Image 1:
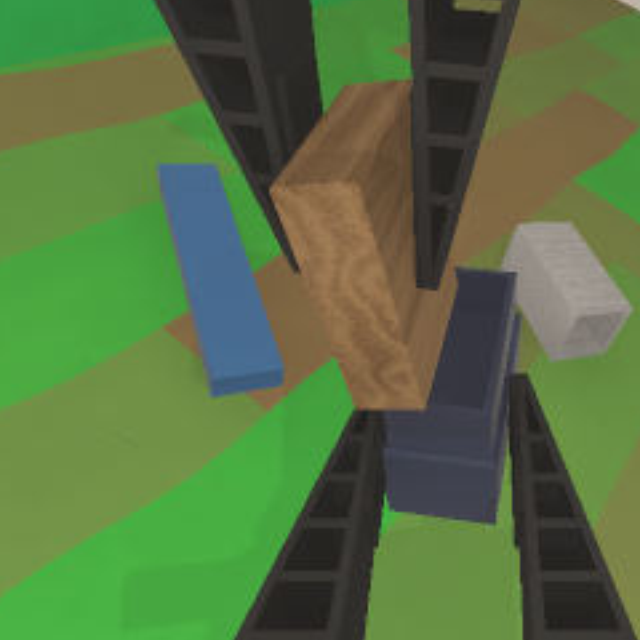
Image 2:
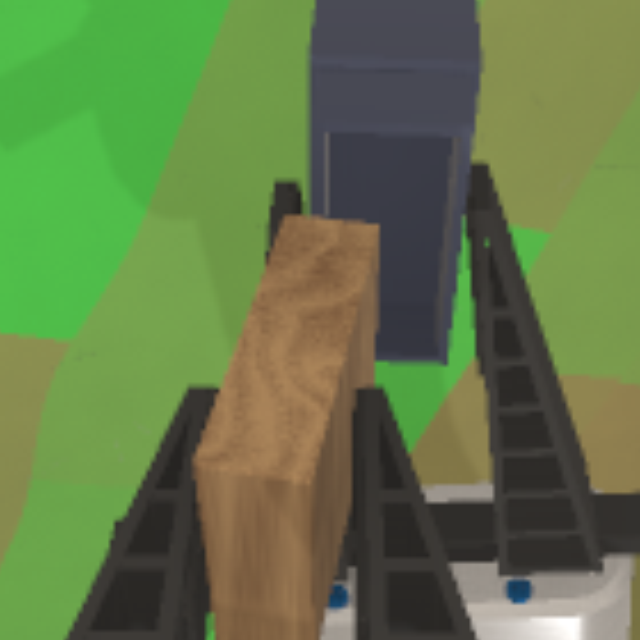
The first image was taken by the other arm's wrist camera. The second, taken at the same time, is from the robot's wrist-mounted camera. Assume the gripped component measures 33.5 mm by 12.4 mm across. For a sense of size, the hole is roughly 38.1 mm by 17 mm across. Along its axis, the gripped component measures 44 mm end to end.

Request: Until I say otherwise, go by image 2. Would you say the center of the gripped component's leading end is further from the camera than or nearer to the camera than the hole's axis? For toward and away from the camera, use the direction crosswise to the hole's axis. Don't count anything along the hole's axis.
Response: further
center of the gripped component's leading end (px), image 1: (411, 342)
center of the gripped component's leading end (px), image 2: (332, 315)
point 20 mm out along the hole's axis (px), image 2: (383, 355)
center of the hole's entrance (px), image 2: (385, 253)
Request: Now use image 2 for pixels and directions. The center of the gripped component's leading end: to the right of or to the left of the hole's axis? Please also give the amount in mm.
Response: 6.9 mm left
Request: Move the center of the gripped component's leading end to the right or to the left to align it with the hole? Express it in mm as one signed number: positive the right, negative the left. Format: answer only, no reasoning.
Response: 6.9
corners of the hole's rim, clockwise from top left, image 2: (324, 131), (461, 136), (438, 357), (322, 352)
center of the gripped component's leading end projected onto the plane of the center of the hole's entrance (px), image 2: (334, 297)
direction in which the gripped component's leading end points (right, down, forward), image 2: [0.20, -0.65, 0.73]
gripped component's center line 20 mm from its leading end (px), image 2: (302, 418)
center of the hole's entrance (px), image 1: (456, 331)
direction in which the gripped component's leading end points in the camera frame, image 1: [0.14, 0.75, 0.65]
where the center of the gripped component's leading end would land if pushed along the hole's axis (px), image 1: (413, 356)
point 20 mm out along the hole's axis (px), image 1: (453, 250)
